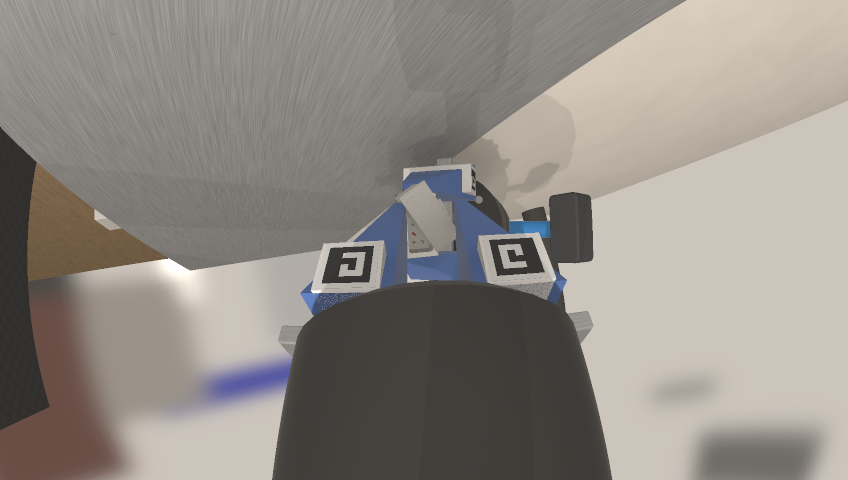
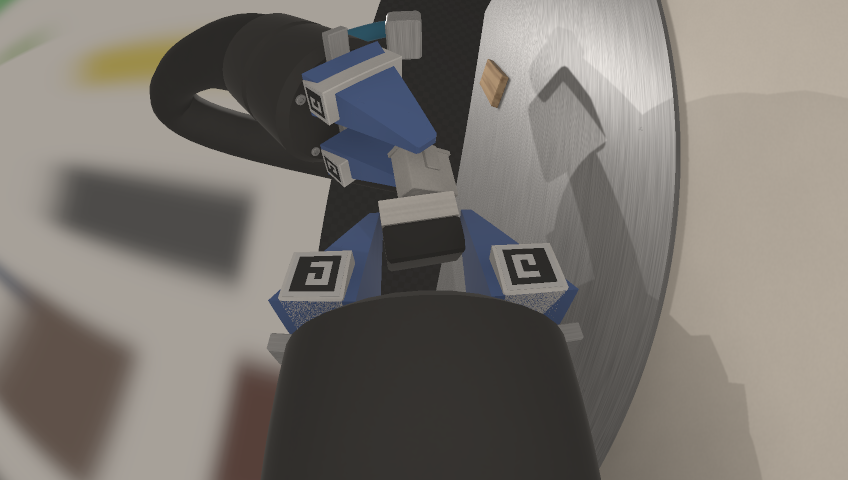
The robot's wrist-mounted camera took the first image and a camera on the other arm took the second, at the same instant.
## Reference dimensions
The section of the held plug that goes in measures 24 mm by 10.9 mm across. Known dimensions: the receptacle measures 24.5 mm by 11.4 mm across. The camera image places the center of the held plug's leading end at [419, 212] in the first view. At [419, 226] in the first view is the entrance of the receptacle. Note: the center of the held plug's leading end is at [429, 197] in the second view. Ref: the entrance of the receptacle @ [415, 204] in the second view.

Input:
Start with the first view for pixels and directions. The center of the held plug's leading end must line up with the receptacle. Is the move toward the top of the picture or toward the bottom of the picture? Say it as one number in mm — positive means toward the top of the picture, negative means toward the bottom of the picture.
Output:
-6
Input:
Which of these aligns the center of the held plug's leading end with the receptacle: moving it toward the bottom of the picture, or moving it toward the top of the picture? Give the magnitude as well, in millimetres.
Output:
Down, 6 mm
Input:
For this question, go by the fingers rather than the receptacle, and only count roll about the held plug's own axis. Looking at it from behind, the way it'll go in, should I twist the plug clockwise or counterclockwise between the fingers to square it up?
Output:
clockwise
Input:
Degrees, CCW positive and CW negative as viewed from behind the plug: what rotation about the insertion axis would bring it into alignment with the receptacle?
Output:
-32°
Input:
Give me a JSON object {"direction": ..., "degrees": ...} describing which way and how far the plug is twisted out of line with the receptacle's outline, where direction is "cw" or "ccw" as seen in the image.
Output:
{"direction": "ccw", "degrees": 32}
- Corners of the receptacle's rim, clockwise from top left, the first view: [405, 199], [430, 198], [433, 251], [409, 253]
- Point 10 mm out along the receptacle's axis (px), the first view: [424, 228]
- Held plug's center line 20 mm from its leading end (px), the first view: [429, 216]
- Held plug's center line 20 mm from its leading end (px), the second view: [420, 156]
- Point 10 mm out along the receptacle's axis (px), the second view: [410, 182]
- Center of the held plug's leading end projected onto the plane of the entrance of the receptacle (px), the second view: [430, 202]
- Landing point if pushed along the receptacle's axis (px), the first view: [418, 212]
